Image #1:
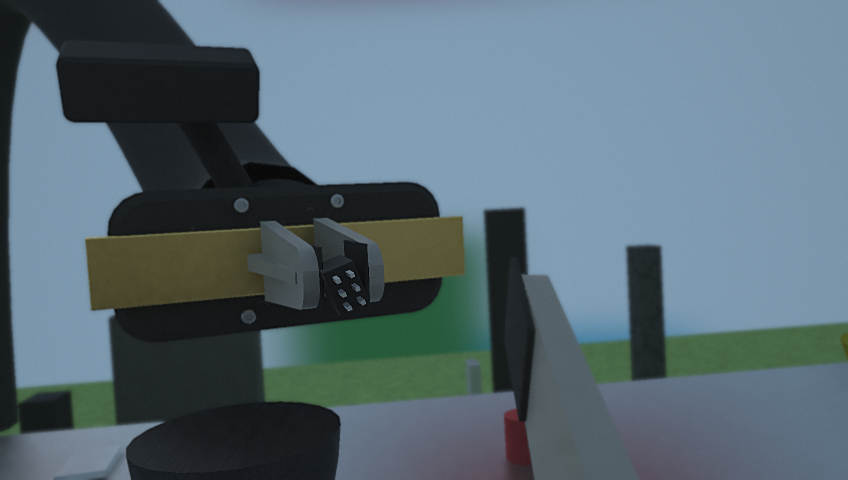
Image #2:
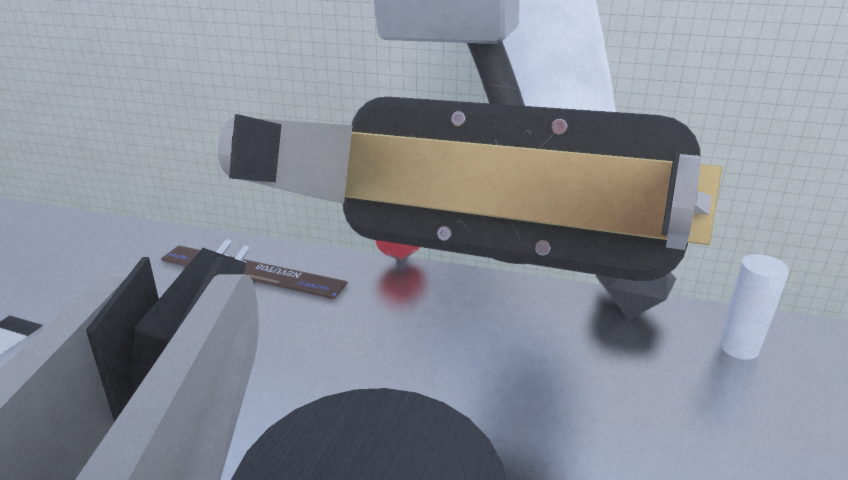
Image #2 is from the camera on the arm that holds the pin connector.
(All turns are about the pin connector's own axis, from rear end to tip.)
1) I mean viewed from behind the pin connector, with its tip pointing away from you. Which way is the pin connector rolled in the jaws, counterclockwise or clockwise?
clockwise
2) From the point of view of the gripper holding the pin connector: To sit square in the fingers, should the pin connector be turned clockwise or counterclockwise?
counterclockwise
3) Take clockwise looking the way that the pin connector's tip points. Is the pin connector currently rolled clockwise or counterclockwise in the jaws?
clockwise
